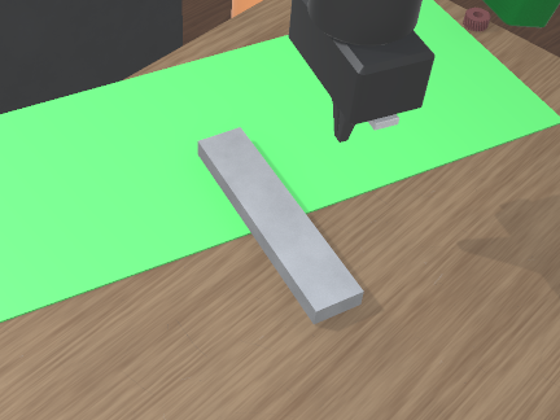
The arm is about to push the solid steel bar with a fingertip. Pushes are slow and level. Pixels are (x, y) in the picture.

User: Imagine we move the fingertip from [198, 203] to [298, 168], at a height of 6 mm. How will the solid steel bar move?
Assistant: It slides, and turns clockwise by about 40° (seen from above).
